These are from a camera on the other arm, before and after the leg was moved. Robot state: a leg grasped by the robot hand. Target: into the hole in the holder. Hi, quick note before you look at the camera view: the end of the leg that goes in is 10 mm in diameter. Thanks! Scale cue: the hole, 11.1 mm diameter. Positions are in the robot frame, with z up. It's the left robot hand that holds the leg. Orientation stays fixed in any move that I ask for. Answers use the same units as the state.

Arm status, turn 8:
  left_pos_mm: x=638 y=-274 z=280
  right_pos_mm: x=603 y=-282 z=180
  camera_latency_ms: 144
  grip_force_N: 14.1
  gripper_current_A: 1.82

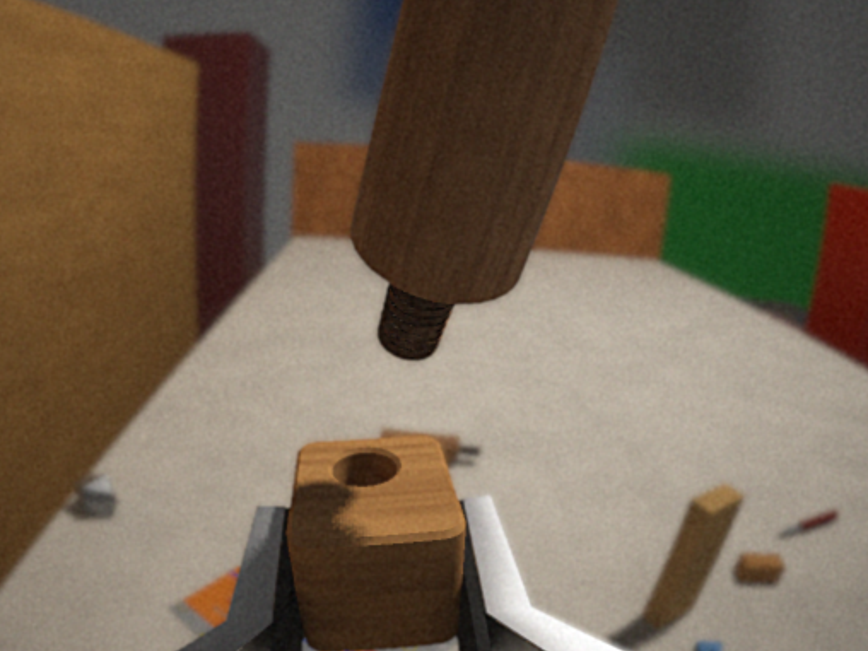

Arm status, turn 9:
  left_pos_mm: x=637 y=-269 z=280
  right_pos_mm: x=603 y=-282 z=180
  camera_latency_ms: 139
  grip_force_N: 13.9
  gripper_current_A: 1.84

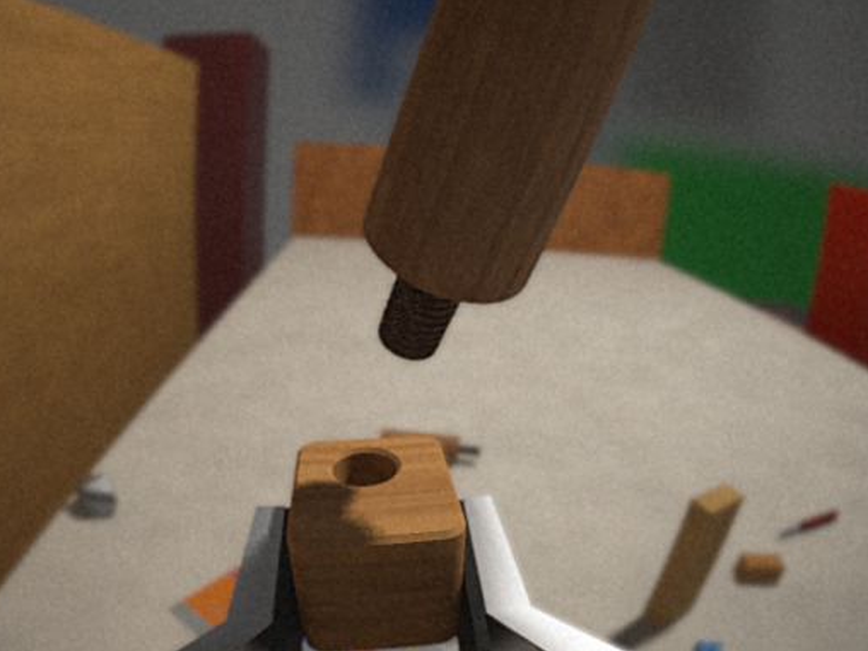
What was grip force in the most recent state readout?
13.9 N

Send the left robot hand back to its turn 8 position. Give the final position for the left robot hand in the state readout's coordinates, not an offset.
x=638 y=-274 z=280
